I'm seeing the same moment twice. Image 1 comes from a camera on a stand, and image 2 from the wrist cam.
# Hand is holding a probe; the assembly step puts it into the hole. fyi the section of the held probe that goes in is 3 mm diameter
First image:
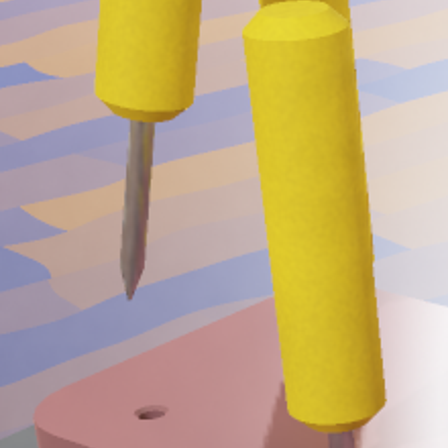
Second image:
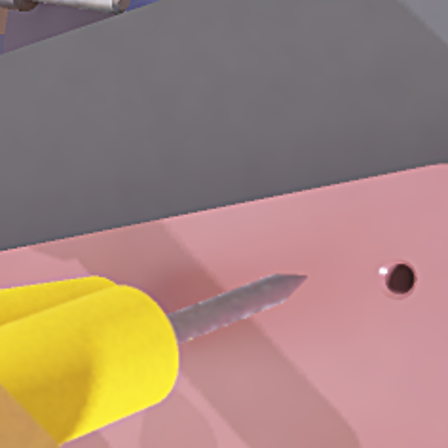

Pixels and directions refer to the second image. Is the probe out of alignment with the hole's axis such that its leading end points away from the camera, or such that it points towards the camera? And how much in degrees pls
towards, 9°
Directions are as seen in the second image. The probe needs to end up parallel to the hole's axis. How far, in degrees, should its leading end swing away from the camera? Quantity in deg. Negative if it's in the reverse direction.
9
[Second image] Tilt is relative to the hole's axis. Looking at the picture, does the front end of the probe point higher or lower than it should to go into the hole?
higher
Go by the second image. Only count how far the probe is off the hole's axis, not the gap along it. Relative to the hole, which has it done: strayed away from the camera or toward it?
away
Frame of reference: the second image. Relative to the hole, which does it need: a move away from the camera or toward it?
toward
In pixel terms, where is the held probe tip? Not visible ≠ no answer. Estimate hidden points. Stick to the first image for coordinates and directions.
(129, 300)
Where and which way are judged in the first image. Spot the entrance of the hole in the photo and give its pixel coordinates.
(151, 412)
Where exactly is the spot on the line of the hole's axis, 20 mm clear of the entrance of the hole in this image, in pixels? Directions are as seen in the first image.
(129, 266)
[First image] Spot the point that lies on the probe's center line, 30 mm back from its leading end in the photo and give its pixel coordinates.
(146, 66)
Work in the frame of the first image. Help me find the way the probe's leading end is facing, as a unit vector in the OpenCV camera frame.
[-0.16, 0.90, 0.41]
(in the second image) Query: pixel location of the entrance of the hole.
(397, 279)
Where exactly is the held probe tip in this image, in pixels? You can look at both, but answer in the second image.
(305, 277)
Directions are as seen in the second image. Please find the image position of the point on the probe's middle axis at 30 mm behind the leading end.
(102, 357)
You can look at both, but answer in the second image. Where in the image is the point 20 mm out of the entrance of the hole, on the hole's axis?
(303, 297)
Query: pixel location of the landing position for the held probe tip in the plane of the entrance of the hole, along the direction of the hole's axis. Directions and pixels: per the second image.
(382, 264)
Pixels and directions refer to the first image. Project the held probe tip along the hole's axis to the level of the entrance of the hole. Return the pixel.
(147, 420)
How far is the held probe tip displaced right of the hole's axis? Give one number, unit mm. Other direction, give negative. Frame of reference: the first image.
-0.6
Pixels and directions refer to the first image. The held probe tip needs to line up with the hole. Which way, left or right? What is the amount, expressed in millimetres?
right, 0.6 mm
